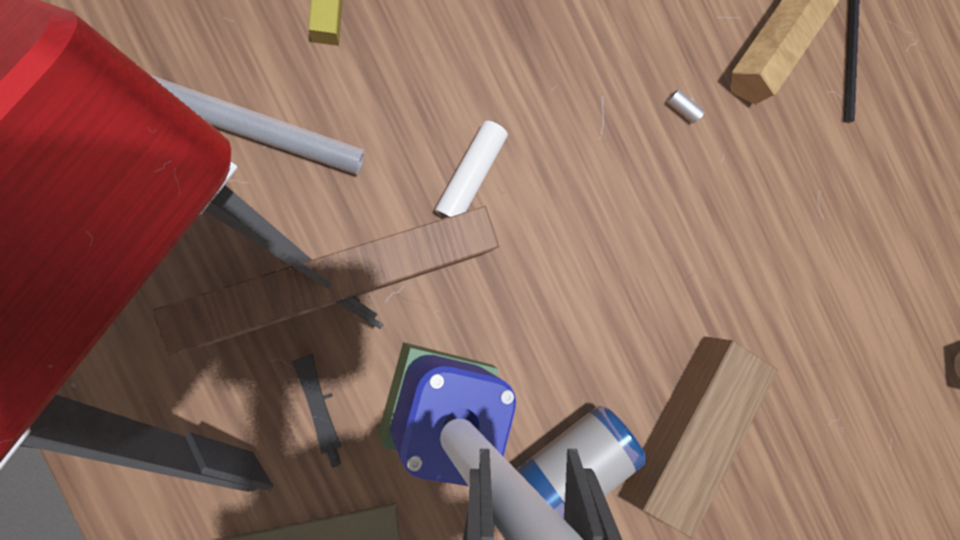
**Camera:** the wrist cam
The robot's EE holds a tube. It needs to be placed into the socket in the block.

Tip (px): [458, 437]
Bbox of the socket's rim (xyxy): [443, 408, 479, 446]
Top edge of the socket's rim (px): [461, 408]
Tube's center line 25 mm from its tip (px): [480, 464]
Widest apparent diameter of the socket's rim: 39 px
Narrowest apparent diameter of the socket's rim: 35 px
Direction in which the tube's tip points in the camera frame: [-0.28, 0.01, 0.96]
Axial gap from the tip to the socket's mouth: 11.8 mm
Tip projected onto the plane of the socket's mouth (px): [449, 426]
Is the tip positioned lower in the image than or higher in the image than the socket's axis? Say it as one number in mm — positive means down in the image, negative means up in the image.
-0.6
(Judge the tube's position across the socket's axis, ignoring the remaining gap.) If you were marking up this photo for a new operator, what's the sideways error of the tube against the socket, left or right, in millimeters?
Left, 4.1 mm
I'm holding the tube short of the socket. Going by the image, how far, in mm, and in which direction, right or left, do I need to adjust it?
4.1 mm, right
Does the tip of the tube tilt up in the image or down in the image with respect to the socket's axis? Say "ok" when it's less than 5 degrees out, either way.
ok
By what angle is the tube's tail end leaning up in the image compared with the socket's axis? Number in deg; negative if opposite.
0.0
